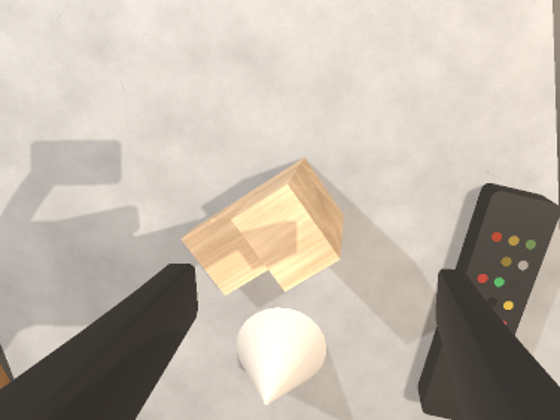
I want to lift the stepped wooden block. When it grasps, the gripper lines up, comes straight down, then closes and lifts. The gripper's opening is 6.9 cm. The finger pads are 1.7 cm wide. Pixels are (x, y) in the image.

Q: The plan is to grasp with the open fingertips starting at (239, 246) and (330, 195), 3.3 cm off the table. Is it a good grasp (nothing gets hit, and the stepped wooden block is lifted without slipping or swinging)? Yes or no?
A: Yes
